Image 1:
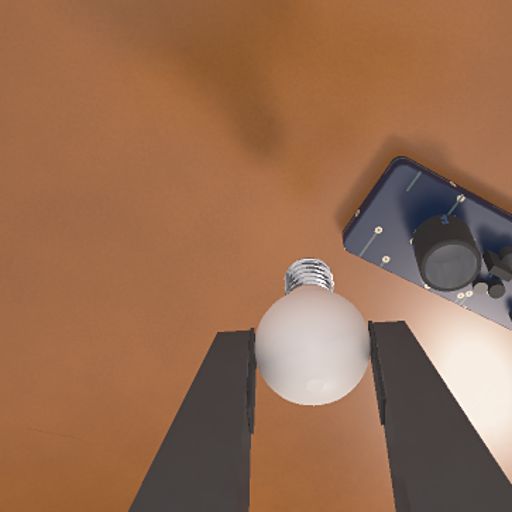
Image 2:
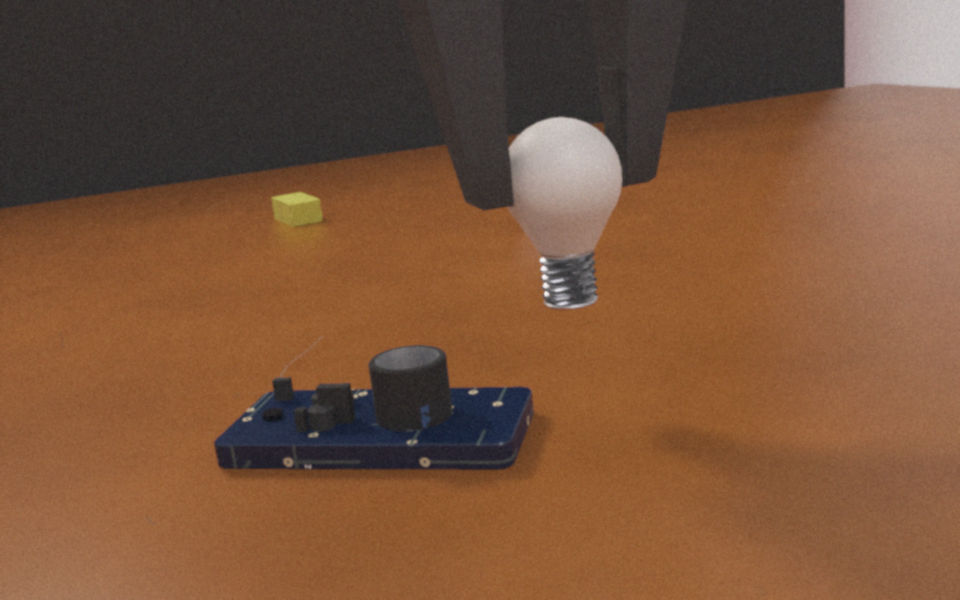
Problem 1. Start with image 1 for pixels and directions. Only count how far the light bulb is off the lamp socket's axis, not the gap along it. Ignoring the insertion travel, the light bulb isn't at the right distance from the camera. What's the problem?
It's too close to the camera.

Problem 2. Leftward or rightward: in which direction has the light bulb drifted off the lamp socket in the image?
Leftward

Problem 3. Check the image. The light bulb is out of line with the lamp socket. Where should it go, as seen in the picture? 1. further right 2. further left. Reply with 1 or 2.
1
